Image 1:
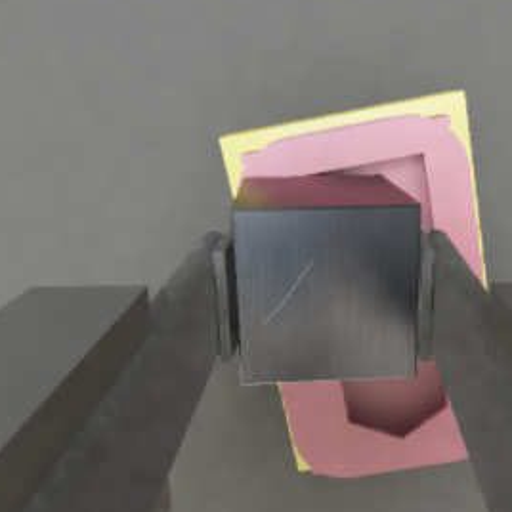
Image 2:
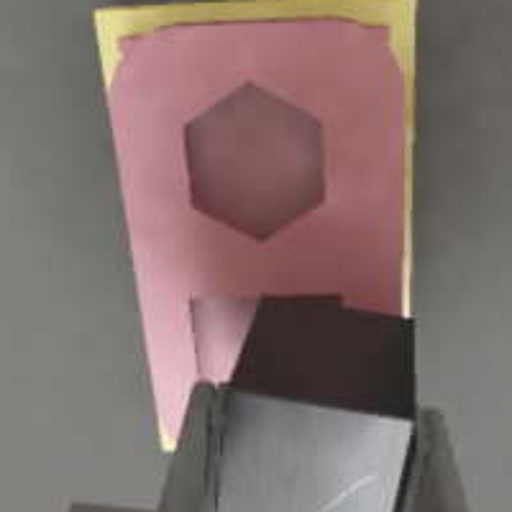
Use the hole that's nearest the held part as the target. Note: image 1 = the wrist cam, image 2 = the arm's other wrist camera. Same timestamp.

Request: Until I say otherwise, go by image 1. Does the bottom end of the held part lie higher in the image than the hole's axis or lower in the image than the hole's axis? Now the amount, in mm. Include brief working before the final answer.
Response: Leading end at [313, 242], hole at [366, 232]
Gap along the axis ≈ 3.7 mm
Pushed straight in, it lands at [314, 239]
Its miss has a component of 7.1 px down in the image
Scale that way ≈ 3.39 px/mm
Offset = 7.1 / 3.39 = 2.1 mm
So: lower, 2.1 mm
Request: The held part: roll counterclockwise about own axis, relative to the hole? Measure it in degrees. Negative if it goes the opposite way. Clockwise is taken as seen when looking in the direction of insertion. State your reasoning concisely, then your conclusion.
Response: Across its leading end, its midline runs from [248, 244] to [378, 240]
Matched to the hole, that would run from [250, 255] to [377, 229]
So it's rolled about 10° clockwise
So: -10
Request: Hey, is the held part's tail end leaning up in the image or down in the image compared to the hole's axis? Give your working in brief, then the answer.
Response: Leading end at [313, 242]
30 mm back along its center line: [321, 271]
If it were straight, that would be at [310, 275]
The difference has a component of 3.2 px up in the image
At about 4.05 px/mm, that's 3.2 / 4.05 = 0.8 mm
Its tail end leans asin(0.8 / 30) = 2° that way, so its leading end points down in the image
So: up
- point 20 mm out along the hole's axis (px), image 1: [370, 251]
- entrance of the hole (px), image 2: [270, 365]
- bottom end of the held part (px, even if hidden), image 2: [327, 372]
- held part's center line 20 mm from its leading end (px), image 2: [321, 410]
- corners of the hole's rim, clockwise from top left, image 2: [188, 298], [342, 293], [345, 426], [205, 431]
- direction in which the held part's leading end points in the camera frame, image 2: [0.09, -0.52, 0.85]
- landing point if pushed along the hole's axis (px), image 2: [327, 366]
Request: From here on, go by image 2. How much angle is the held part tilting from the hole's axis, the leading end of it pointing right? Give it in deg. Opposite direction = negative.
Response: 5
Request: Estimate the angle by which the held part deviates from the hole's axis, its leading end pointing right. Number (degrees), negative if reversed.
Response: 5
